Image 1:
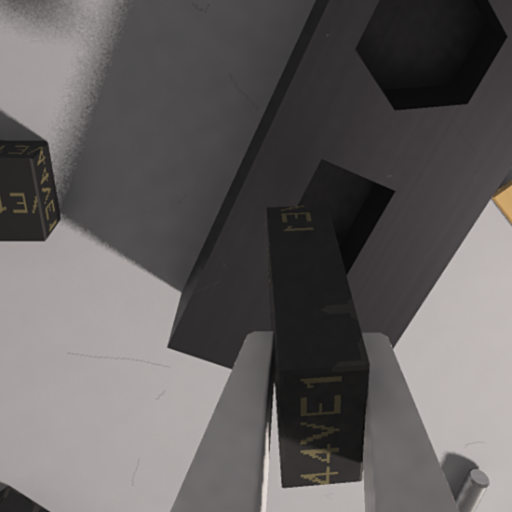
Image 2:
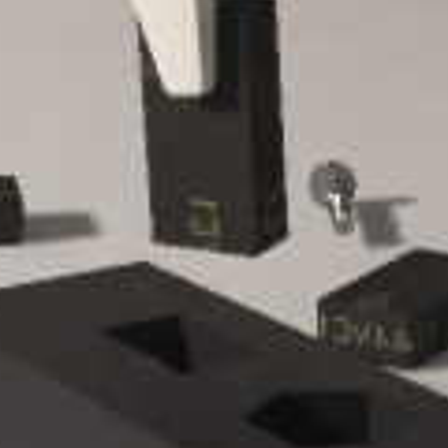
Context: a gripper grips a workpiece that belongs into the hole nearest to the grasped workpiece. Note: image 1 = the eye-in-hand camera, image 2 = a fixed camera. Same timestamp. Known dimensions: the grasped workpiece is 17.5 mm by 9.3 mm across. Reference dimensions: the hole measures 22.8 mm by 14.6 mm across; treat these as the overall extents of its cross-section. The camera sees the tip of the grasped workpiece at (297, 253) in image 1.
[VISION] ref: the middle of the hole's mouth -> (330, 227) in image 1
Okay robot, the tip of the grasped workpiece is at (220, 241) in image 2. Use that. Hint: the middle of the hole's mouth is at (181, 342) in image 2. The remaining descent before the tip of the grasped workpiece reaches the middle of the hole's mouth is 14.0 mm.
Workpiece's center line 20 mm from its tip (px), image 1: (309, 335)
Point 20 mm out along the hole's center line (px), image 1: (338, 289)
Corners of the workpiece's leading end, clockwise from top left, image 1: (266, 206), (327, 203), (325, 297), (269, 300)
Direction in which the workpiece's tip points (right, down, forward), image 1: [-0.11, -0.46, 0.88]
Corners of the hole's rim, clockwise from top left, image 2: (97, 330), (179, 313), (268, 355), (182, 373)
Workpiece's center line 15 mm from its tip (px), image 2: (214, 142)
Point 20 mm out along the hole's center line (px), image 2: (180, 209)
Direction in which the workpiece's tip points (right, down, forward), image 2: [0.08, 0.96, 0.26]
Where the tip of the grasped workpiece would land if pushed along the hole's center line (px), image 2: (220, 334)
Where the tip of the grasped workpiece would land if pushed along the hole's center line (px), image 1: (295, 214)

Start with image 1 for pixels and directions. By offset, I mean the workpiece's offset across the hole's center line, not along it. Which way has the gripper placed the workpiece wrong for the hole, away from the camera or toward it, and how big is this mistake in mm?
Toward the camera, 3 mm.

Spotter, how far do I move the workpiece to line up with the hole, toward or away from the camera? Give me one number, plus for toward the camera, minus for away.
-3 mm

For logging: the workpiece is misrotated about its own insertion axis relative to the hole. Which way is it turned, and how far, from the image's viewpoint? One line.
counterclockwise 25 degrees

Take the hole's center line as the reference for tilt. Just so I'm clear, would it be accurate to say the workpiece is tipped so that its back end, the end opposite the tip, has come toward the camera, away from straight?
No

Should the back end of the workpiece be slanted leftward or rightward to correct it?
It should be slanted leftward.
